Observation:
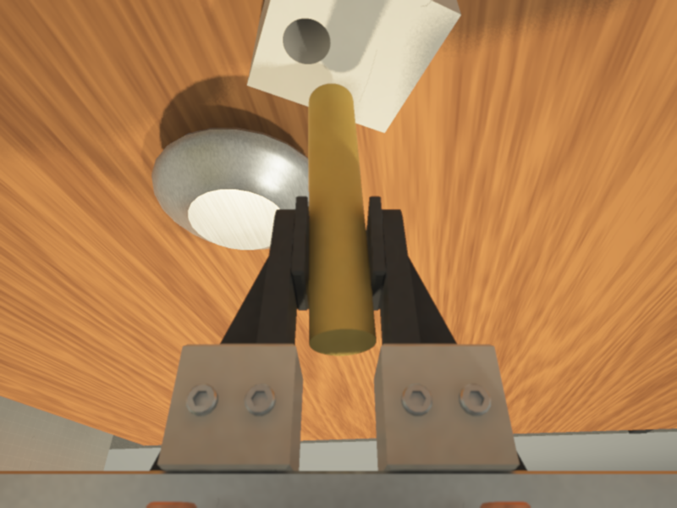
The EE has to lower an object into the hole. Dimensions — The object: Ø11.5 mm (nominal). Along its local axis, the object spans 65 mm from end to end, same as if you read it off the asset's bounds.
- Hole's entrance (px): (306, 42)
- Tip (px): (331, 103)
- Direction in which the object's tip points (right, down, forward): [-0.04, -0.82, 0.57]
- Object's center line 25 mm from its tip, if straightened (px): (330, 174)
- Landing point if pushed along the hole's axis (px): (331, 78)

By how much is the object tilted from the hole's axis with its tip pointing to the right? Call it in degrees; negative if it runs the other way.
-2

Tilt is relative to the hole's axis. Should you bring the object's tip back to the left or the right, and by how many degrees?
The right, 2°

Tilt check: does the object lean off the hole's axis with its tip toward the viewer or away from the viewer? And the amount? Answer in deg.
1° away

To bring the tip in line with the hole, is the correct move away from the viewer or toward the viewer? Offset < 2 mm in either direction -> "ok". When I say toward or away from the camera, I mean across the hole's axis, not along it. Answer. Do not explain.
Toward

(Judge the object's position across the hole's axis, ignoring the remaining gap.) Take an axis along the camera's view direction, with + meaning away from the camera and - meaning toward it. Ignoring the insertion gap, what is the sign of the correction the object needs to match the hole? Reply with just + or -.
-
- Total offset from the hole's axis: 11.7 mm
